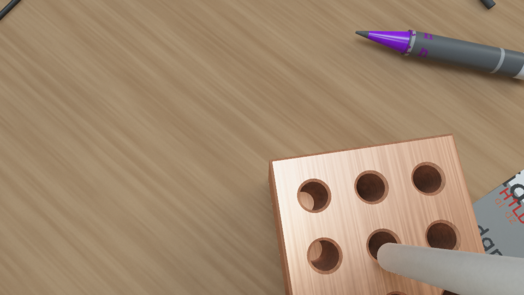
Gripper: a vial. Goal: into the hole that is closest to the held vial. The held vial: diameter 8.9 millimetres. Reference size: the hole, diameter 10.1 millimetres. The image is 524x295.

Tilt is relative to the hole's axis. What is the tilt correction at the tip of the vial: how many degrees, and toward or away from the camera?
2° away from the camera
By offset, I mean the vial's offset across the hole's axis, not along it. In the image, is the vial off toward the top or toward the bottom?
Bottom
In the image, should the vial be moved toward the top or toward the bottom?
Top
